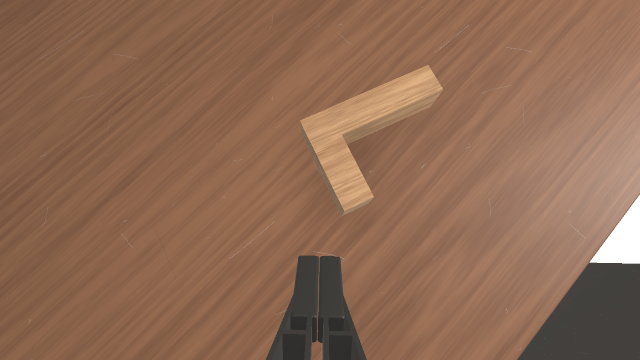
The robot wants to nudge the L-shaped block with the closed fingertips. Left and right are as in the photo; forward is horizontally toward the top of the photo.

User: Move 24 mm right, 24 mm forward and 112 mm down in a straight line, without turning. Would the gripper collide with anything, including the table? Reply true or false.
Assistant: true
